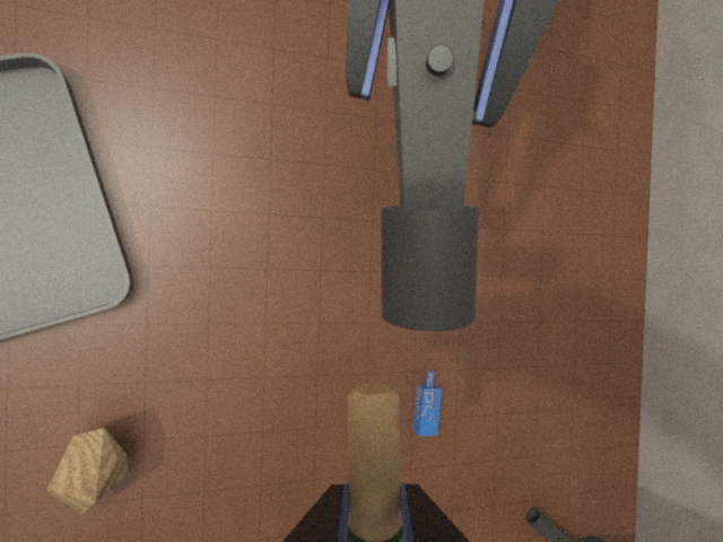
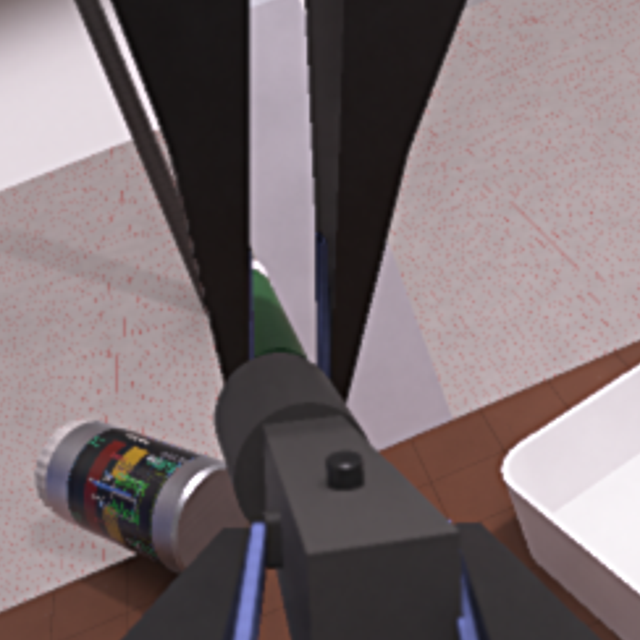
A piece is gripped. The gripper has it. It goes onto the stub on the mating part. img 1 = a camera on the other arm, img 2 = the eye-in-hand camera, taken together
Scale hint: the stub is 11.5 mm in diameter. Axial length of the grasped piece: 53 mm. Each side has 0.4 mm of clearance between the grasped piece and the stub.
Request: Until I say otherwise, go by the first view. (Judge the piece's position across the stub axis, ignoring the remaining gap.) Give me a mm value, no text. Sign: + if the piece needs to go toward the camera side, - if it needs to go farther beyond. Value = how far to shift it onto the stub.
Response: -22.2

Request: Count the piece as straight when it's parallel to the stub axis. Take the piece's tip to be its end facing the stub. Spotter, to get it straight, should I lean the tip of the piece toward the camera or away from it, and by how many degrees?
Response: Toward the camera, 7°

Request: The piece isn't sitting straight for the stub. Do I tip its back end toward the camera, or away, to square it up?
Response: Away

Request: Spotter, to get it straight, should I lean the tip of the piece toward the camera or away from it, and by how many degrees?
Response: Toward the camera, 7°

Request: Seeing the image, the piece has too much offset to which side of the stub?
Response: The right

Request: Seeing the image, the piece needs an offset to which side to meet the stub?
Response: The left

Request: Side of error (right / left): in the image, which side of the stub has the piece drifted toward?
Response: Right
